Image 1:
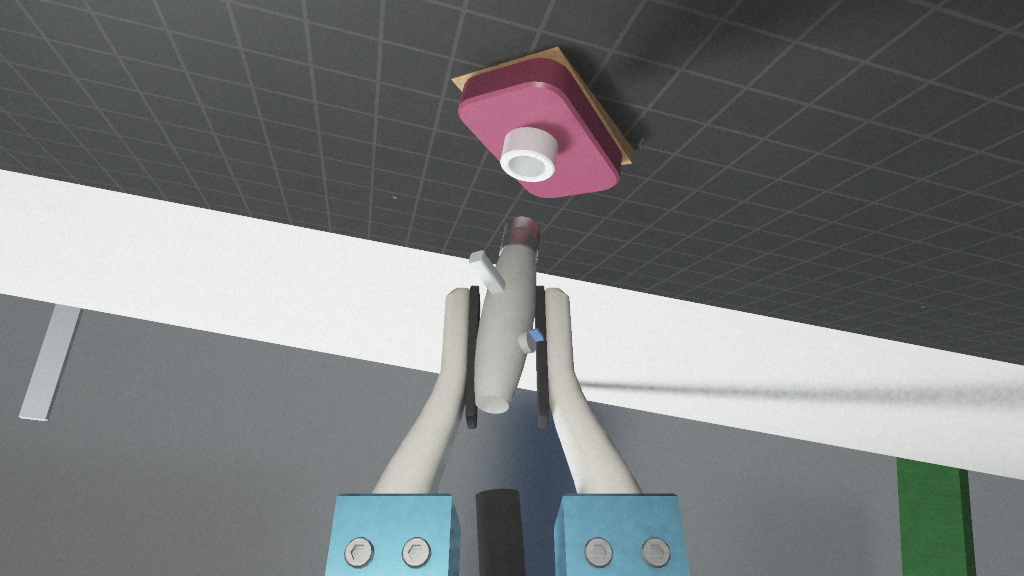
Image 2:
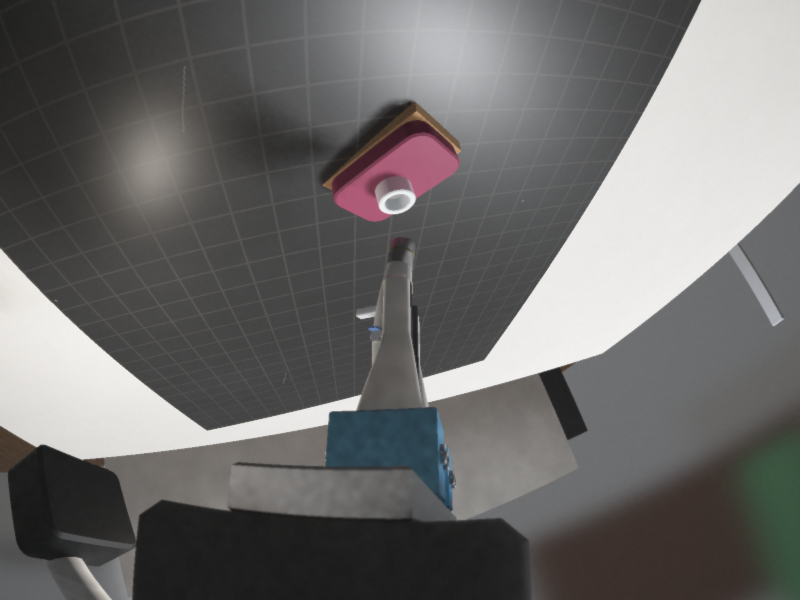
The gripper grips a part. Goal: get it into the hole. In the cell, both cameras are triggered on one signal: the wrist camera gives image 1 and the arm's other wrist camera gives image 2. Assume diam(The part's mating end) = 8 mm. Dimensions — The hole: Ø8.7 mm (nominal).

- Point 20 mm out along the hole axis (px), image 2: (412, 252)
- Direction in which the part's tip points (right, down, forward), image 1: [0.14, -0.75, 0.65]
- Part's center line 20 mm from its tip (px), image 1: (510, 298)
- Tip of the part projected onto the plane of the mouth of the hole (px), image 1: (535, 163)
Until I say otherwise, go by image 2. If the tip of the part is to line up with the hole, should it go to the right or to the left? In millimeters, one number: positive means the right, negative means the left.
+2.0
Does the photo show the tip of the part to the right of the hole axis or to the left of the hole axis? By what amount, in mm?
2.0 mm left
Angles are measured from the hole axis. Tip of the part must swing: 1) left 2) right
1
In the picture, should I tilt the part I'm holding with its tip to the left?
Yes
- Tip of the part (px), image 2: (402, 243)
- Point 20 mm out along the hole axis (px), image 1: (512, 245)
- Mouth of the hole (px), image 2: (397, 203)
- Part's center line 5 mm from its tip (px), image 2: (400, 257)
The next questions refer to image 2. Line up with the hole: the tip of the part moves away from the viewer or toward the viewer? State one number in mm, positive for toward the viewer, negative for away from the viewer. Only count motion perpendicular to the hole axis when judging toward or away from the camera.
-1.8
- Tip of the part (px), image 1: (523, 229)
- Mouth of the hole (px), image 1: (527, 167)
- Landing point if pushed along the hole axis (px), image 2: (390, 201)
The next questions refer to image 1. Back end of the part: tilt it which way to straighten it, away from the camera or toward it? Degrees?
Away from the camera, 20°
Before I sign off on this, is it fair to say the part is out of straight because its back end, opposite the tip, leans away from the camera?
No
